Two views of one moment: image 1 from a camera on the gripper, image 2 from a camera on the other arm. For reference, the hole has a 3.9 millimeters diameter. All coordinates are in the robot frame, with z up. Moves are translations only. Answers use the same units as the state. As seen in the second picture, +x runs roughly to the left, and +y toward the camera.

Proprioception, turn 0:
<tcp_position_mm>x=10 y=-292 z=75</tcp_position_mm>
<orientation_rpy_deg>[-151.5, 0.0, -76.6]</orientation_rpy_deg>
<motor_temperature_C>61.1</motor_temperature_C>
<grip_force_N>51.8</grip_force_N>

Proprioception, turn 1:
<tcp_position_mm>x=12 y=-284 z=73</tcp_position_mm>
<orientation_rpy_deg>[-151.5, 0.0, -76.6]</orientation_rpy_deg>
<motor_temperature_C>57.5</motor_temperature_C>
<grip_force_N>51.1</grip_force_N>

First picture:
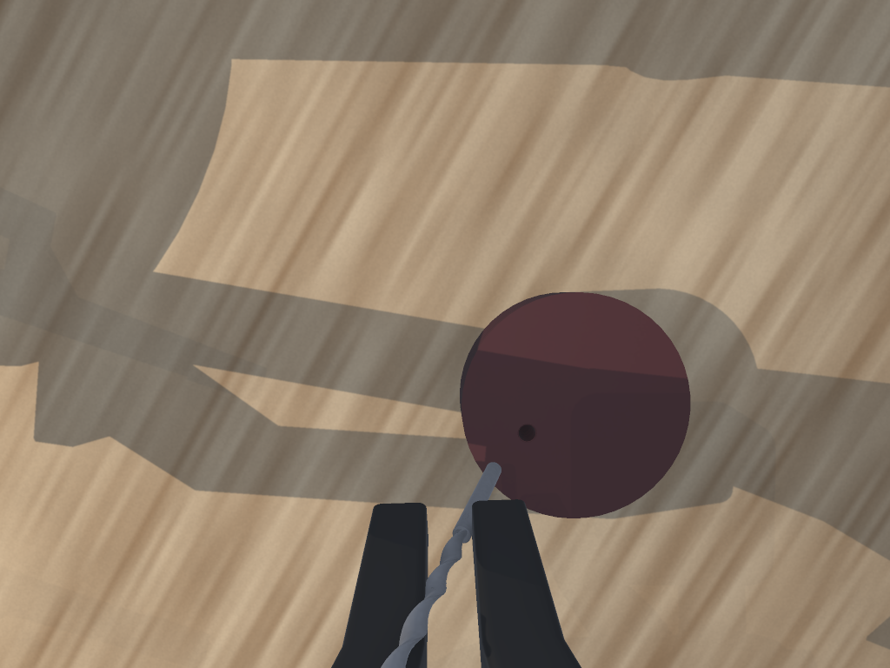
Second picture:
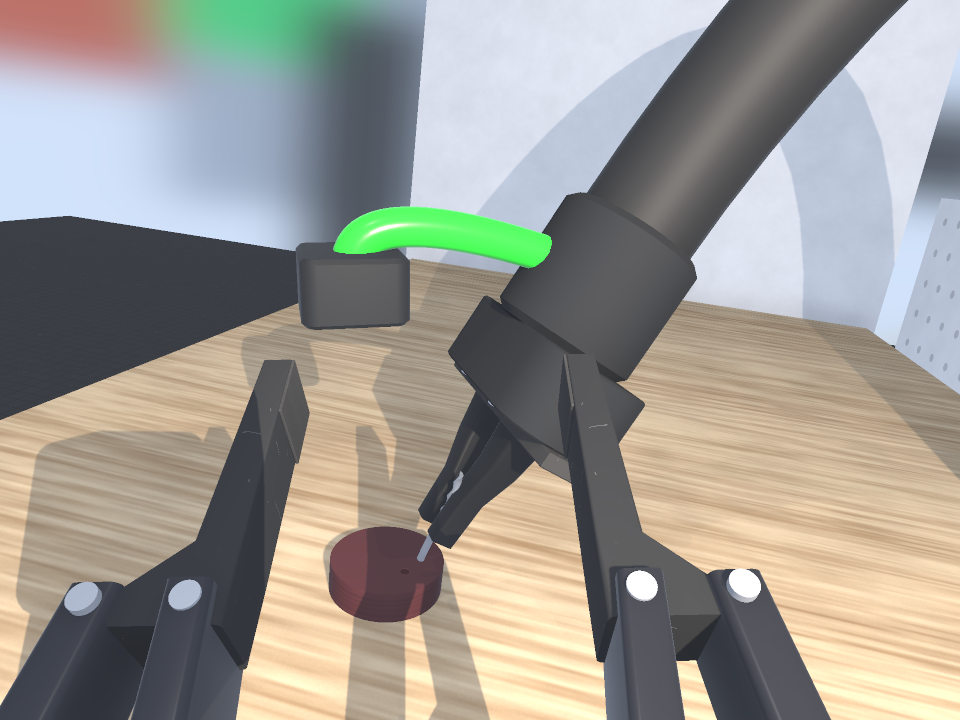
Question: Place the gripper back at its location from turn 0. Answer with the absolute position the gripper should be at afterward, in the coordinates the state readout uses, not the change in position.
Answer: x=10 y=-292 z=75
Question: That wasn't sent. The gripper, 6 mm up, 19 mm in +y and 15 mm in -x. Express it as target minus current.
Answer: x=-15 y=19 z=6
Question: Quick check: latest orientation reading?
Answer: [-151.5, 0.0, -76.6]
